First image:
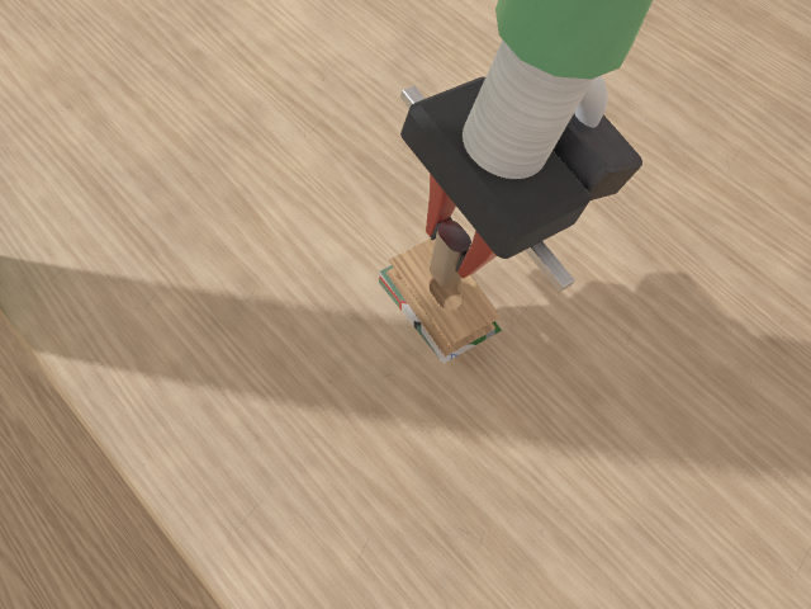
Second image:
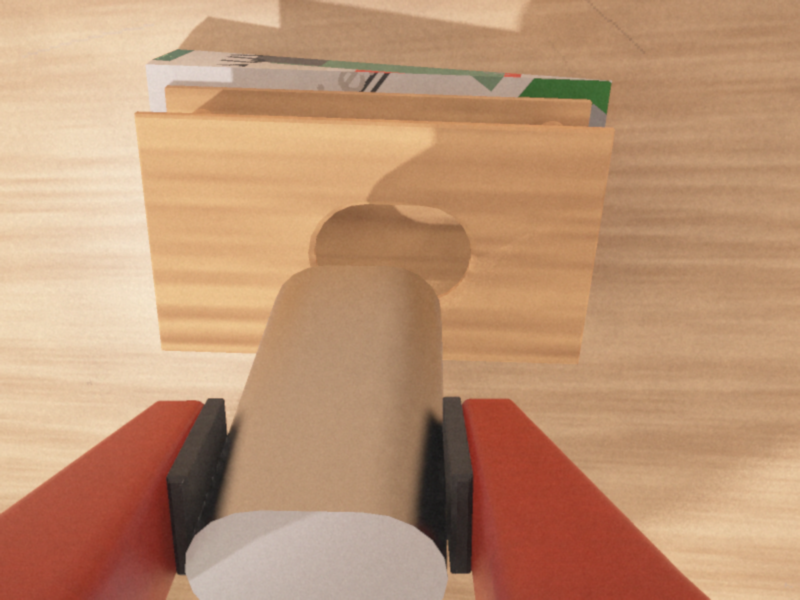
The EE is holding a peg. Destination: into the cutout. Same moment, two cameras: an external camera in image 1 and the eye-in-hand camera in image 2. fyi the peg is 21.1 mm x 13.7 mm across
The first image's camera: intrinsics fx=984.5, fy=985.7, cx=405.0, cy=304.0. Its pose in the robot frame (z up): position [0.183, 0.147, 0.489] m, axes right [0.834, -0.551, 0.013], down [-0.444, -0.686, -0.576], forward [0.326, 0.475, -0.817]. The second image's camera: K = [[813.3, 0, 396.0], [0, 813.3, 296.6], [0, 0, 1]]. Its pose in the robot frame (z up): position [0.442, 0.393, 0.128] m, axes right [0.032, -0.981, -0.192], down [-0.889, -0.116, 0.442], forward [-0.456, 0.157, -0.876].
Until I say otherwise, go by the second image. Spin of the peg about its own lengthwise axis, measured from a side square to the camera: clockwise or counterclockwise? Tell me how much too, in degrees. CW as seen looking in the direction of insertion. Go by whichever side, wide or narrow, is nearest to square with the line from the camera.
10 degrees counterclockwise
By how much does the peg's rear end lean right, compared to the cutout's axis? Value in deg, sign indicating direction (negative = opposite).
-1
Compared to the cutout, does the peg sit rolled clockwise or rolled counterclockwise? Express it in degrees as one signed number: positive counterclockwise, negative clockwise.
2
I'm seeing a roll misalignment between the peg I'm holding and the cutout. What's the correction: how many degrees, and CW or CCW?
2° CW
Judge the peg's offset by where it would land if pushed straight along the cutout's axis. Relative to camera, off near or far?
Far
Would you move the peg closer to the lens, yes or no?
Yes
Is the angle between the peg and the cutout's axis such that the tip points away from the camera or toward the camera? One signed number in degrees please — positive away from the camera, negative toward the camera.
-1
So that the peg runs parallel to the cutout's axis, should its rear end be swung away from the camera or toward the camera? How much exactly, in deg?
1 degree toward
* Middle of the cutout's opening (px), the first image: x=445, y=292
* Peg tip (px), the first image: x=445, y=274
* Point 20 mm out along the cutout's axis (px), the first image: x=451, y=276
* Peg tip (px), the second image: x=357, y=314
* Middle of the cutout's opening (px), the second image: x=392, y=256
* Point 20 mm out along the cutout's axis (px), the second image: x=390, y=324
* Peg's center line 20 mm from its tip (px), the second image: x=342, y=409
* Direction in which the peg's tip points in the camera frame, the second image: [0.04, -0.48, 0.88]
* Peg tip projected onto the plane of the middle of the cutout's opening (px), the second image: x=363, y=260
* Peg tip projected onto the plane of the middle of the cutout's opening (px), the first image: x=441, y=287
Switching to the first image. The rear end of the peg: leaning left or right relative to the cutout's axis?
Left
